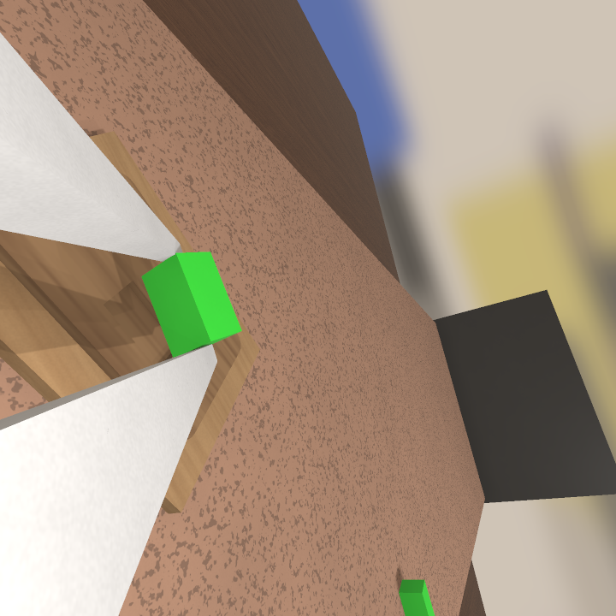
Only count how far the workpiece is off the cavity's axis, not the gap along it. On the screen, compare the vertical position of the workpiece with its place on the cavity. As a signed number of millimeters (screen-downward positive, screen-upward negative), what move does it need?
+0.8 mm
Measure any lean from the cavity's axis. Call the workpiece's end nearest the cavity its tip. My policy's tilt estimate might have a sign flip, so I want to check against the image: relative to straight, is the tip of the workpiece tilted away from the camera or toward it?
The tip is tilted away from the camera.
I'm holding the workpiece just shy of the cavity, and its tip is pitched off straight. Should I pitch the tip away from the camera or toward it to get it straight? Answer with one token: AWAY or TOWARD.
TOWARD
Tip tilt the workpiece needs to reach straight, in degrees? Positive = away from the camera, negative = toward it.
-6°
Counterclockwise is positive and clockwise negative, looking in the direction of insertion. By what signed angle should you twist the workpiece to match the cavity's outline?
+27°
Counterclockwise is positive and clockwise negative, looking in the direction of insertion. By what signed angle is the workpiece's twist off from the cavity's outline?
-27°
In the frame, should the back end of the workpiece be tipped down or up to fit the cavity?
down
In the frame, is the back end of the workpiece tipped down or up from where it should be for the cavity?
up
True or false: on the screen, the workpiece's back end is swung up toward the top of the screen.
True
